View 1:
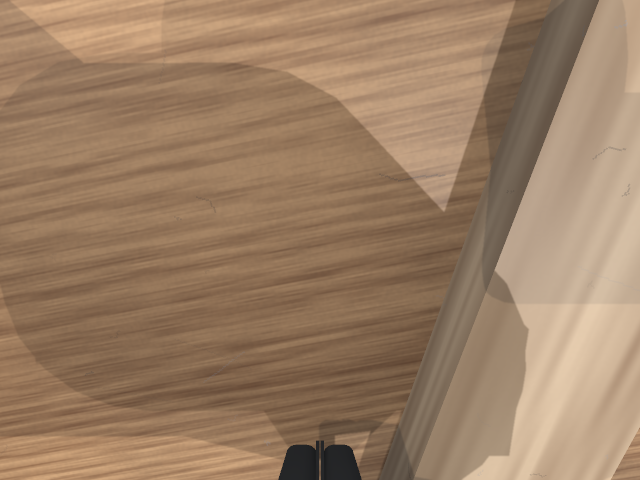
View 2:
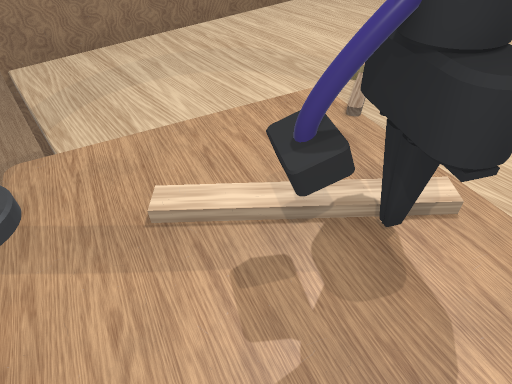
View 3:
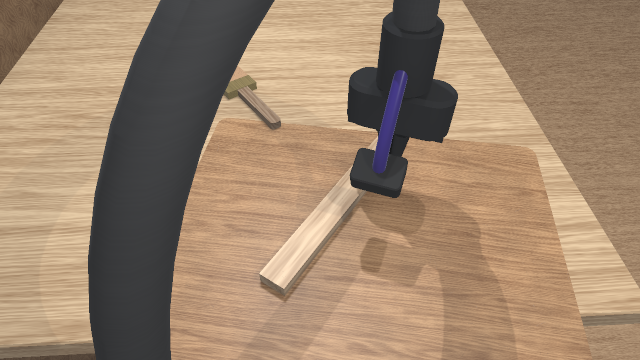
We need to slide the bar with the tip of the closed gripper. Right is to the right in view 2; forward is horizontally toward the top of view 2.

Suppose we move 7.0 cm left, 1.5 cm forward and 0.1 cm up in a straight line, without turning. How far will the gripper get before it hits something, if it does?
About 3.1 cm
